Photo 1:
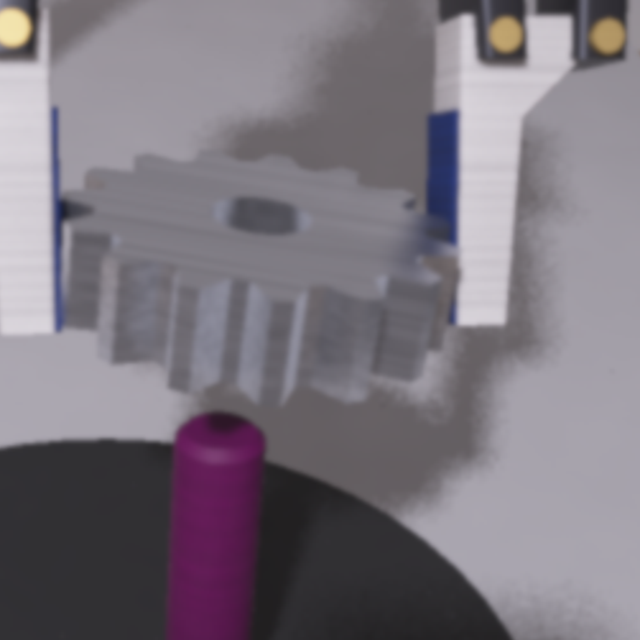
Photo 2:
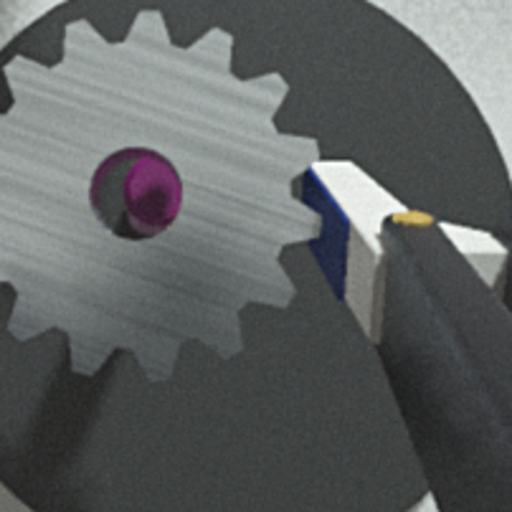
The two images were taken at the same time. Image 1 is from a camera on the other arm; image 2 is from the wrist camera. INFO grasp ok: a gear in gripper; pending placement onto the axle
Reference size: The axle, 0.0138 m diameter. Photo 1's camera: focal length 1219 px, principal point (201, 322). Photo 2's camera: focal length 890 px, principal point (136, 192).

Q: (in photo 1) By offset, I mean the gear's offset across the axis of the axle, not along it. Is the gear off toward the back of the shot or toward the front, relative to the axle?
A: Toward the back
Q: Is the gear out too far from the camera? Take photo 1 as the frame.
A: Yes
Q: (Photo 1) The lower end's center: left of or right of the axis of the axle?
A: right
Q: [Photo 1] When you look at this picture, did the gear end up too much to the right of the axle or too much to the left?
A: right
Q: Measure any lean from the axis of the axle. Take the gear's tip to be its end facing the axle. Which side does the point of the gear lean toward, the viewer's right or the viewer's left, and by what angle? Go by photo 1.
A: The viewer's left, 3°
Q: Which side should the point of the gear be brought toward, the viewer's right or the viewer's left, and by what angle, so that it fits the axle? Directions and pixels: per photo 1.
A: The viewer's right, 3°
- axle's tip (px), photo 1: (220, 430)
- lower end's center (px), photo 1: (249, 308)
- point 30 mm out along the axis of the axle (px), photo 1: (232, 242)
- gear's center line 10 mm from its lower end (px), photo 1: (257, 244)
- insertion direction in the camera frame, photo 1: [-0.05, 0.89, 0.45]
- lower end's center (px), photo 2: (140, 200)
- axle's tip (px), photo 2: (159, 189)
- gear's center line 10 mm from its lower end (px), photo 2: (137, 195)
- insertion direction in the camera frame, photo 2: [0.00, 0.08, 1.00]
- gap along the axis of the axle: 18.3 mm
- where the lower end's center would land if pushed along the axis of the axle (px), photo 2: (139, 207)
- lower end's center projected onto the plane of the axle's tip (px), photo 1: (241, 417)
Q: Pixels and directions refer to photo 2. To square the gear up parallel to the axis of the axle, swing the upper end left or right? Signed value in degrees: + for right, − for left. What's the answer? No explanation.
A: 3
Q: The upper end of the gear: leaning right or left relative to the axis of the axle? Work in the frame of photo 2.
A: left
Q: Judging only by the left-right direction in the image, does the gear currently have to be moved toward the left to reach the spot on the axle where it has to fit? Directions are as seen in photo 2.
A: No
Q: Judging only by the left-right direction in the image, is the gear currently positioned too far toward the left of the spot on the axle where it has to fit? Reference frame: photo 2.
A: Yes
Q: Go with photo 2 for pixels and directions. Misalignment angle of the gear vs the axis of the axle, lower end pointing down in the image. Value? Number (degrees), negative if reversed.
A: 0
